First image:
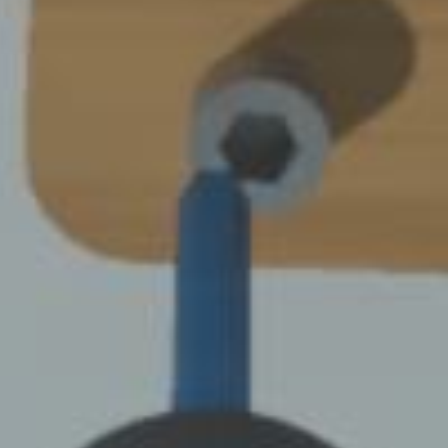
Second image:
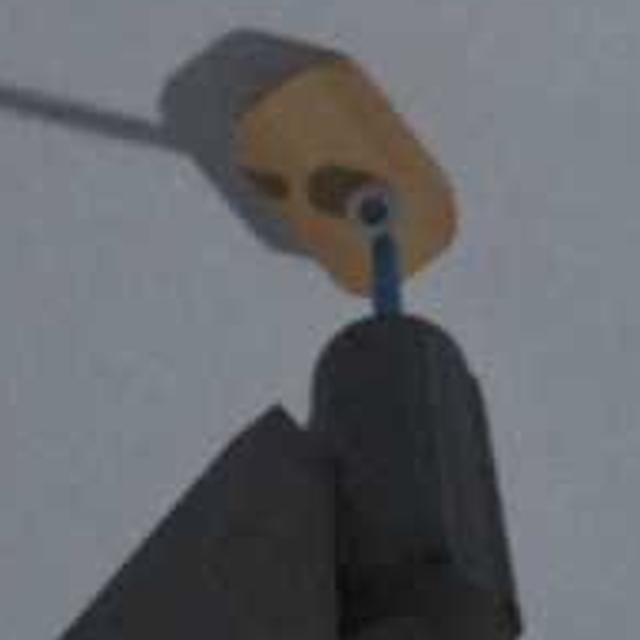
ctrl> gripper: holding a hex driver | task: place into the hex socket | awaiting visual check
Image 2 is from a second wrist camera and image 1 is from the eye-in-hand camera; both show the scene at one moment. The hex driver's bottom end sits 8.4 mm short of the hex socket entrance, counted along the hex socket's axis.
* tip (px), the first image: (213, 199)
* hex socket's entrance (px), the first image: (258, 148)
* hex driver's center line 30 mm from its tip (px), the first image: (210, 425)
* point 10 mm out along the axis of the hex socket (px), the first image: (260, 210)
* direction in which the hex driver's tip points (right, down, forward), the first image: [-0.02, -0.23, 0.97]
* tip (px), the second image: (383, 244)
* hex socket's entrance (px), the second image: (373, 211)
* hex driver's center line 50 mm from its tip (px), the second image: (391, 390)
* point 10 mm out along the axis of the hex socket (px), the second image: (373, 234)
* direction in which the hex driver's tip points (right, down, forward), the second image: [-0.05, -0.20, 0.98]
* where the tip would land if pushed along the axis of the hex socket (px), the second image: (383, 224)
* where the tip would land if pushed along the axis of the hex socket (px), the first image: (213, 146)
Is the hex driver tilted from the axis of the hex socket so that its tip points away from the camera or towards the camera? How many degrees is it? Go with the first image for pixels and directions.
towards, 0.8 deg
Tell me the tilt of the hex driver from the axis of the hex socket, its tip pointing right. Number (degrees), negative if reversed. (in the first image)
0.3
